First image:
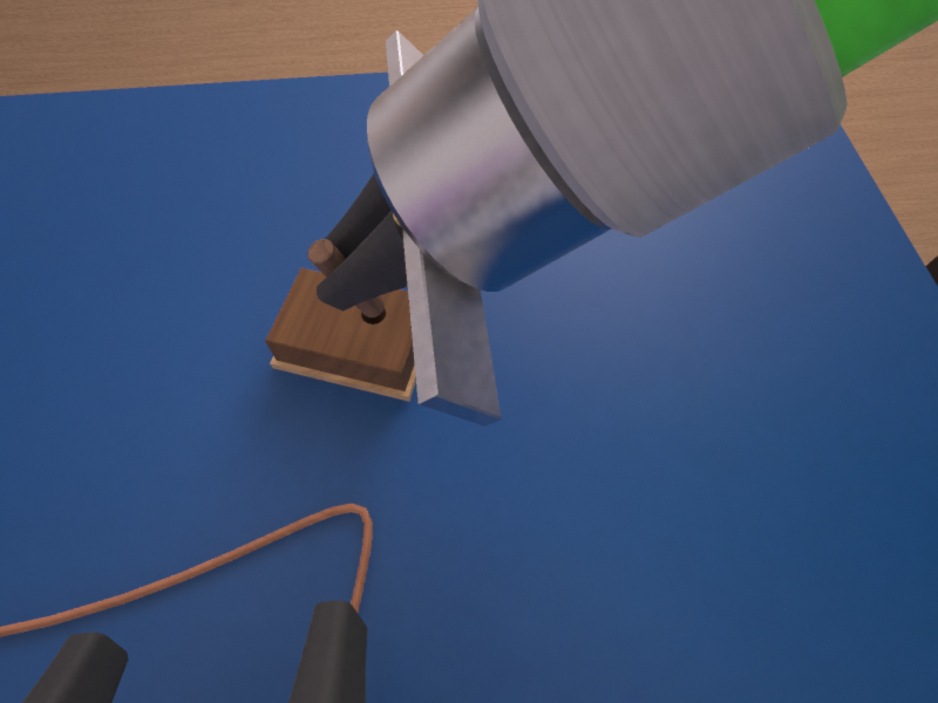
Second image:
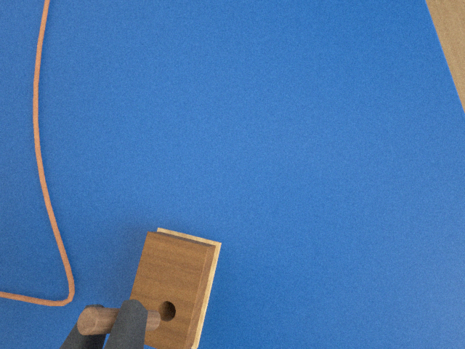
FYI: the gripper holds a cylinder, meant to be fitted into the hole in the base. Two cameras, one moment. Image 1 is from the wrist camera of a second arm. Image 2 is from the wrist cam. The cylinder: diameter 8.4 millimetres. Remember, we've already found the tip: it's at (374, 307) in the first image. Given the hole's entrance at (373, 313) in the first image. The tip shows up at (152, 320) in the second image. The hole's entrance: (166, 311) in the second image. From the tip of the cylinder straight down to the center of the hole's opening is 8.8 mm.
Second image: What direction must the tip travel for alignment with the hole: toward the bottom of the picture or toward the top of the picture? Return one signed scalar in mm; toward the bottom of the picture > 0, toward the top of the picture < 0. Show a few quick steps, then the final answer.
Tip at (152, 320), hole at (166, 311)
Gap along the axis ≈ 8.8 mm
Pushed straight in, it lands at (161, 314)
Its miss has a component of 3.6 px toward the bottom of the picture
Scale that way ≈ 2.2 px/mm
Offset = 3.6 / 2.2 = 1.6 mm
So: -1.6
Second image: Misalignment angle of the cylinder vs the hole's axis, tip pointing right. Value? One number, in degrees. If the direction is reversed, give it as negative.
8
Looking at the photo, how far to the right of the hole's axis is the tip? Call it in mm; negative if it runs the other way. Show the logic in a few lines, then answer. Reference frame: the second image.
Tip at (152, 320), hole at (166, 311)
Gap along the axis ≈ 8.8 mm
Pushed straight in, it lands at (161, 314)
Its miss has a component of 5.4 px left
Scale that way ≈ 1.92 px/mm
Offset = 5.4 / 1.92 = 2.8 mm
So: -2.8
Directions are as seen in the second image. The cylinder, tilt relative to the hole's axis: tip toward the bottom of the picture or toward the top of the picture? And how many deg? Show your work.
Tip at (152, 320)
30 mm back along its center line: (108, 320)
If it were straight, that would be at (113, 346)
The difference has a component of 24.1 px toward the top of the picture
At about 3.04 px/mm, that's 24.1 / 3.04 = 7.9 mm
Its tail end leans asin(7.9 / 30) = 15° that way, so its tip points toward the bottom of the picture
So: down, 15°
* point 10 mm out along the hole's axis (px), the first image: (369, 298)
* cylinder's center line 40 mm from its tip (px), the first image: (320, 251)
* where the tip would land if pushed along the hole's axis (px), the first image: (377, 320)
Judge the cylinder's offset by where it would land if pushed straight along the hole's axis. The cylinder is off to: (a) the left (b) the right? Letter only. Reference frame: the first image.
b
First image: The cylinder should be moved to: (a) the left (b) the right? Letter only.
a
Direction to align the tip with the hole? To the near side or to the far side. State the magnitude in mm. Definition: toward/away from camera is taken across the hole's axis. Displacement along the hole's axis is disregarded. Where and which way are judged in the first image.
far side, 3.2 mm
